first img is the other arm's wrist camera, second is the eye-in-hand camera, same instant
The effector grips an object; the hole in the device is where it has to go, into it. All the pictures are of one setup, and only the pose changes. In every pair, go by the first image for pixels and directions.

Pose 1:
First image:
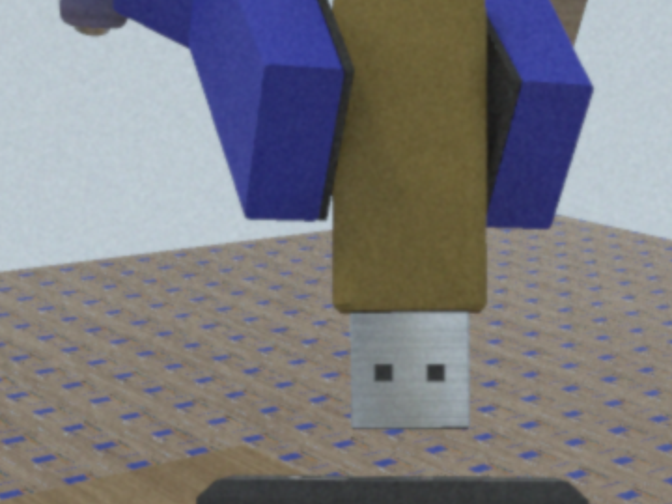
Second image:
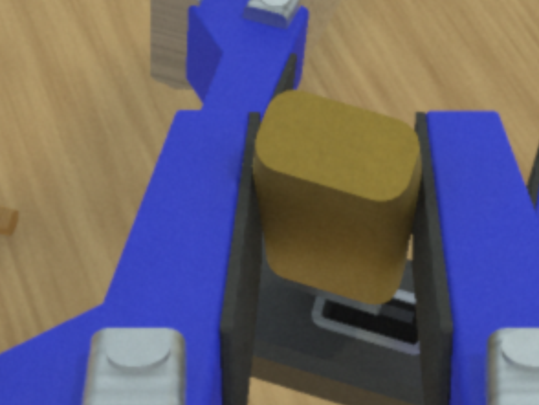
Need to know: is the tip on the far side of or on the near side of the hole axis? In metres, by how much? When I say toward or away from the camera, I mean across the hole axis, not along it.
near side, 0.0010 m
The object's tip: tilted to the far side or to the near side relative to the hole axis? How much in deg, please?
far side, 1°
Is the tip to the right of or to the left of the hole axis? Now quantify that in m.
right, 0.0051 m
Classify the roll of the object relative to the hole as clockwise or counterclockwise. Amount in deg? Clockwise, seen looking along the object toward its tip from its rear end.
clockwise, 1°
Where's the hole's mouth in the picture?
(360, 478)

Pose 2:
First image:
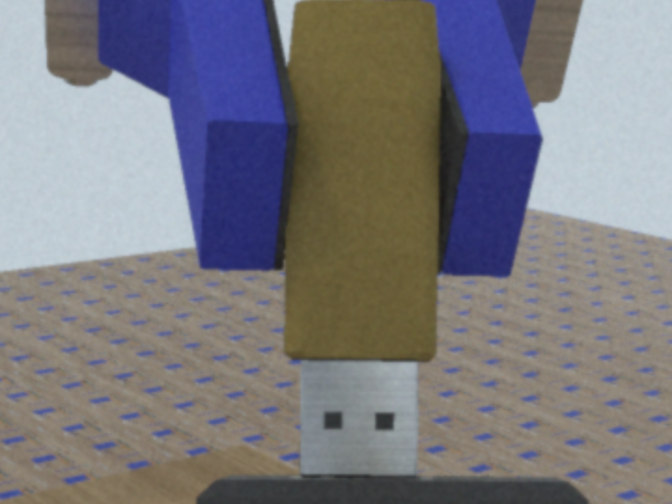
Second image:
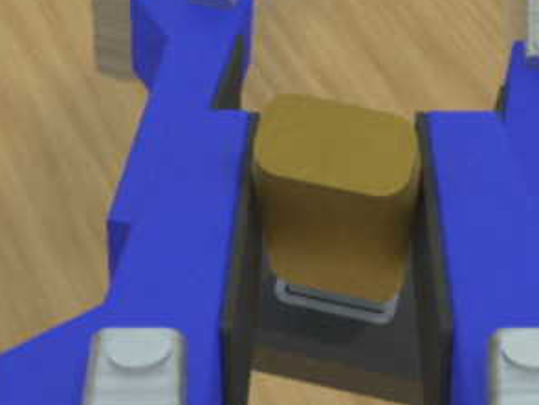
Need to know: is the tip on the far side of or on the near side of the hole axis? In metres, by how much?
0.0000 m
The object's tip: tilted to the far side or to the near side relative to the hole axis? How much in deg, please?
0°
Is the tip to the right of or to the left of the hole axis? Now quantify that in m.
left, 0.0002 m
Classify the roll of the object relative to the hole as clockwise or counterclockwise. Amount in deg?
0°
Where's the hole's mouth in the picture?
(360, 478)

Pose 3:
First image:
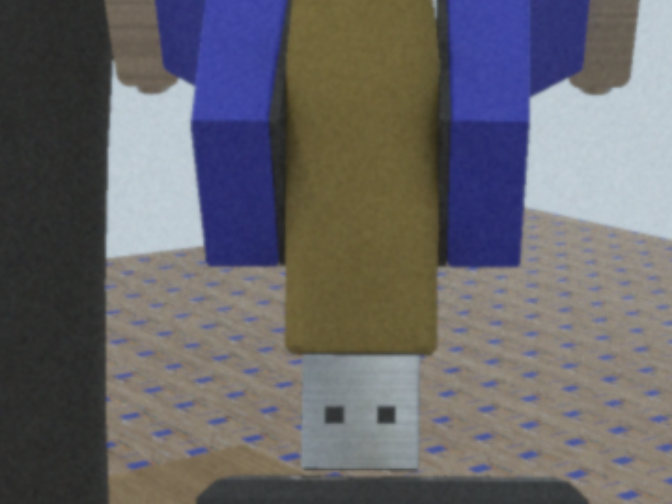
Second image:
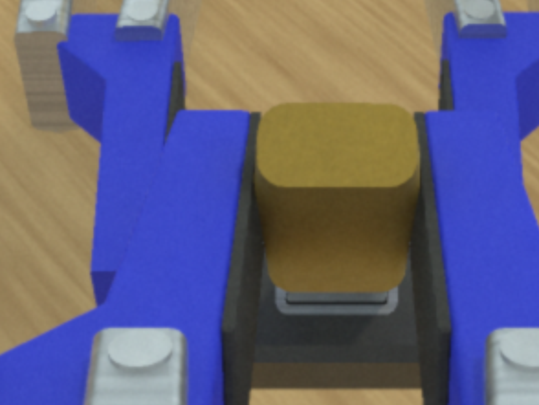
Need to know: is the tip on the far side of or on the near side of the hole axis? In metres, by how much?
0.0000 m
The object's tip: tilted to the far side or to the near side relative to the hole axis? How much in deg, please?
0°
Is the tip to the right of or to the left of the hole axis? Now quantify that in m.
0.0000 m
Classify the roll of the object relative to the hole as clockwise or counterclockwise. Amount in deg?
0°
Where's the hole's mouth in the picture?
(360, 478)

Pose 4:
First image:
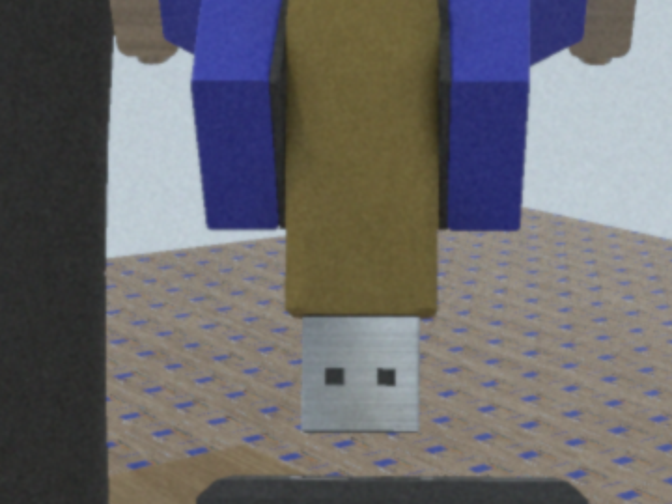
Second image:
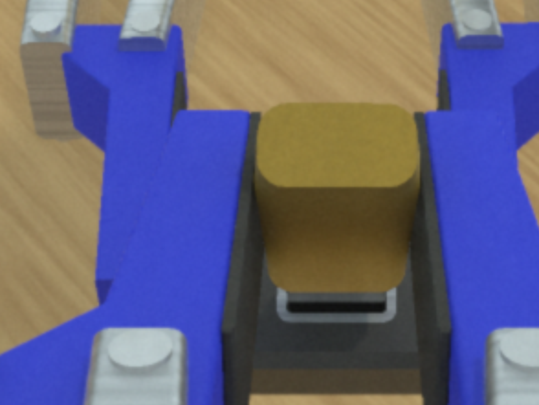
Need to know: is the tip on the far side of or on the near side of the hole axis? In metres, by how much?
0.0000 m
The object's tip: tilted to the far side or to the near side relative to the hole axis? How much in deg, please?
0°
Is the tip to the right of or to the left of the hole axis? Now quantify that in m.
0.0000 m
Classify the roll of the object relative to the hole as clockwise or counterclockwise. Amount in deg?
0°
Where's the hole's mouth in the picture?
(360, 478)

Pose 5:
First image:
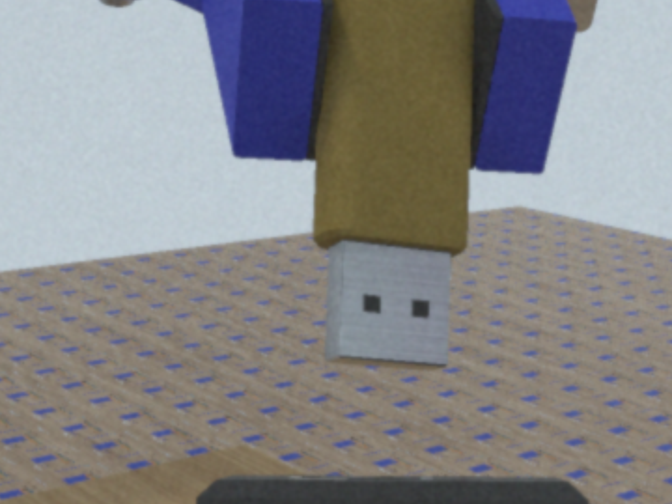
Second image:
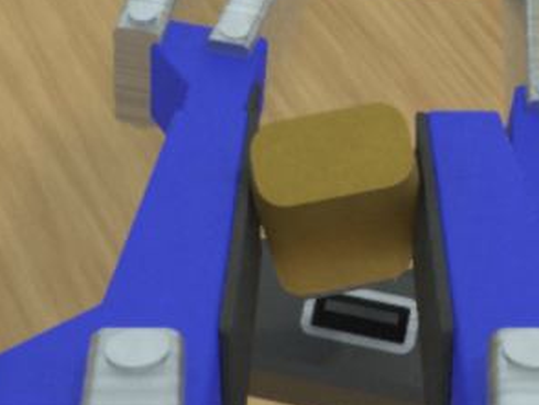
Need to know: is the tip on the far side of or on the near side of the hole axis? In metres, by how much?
near side, 0.0015 m
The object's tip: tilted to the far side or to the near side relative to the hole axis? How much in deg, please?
near side, 5°
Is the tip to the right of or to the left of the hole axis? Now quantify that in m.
right, 0.0025 m
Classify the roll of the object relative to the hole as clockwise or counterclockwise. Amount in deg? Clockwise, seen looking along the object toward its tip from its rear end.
counterclockwise, 23°
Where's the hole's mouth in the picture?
(360, 478)

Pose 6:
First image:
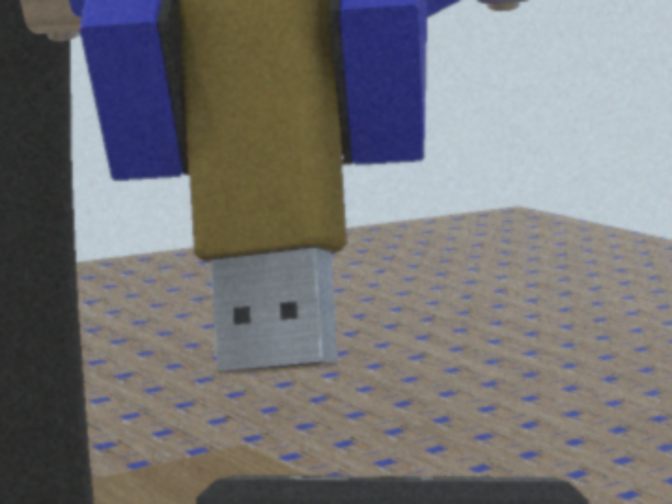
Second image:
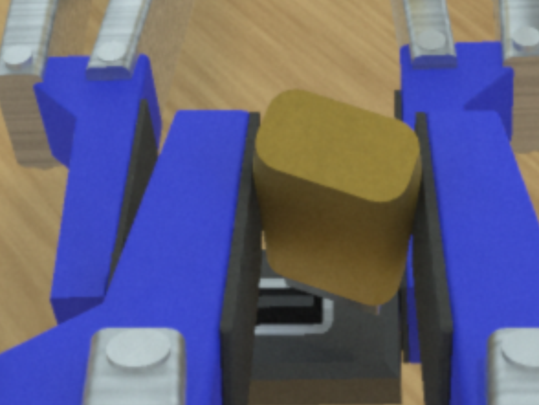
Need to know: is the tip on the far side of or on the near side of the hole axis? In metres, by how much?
far side, 0.0009 m
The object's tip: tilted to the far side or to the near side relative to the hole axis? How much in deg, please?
near side, 2°
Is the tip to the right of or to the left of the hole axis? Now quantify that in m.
left, 0.0087 m
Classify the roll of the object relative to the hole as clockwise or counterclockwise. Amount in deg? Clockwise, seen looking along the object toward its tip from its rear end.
clockwise, 19°
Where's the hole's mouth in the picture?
(360, 478)
